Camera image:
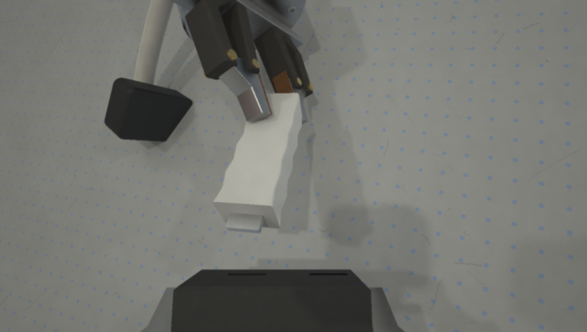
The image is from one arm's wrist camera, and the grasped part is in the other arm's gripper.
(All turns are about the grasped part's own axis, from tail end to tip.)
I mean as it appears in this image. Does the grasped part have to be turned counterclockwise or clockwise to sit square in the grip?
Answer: counterclockwise

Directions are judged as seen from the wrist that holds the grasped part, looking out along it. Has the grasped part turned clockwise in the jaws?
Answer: no
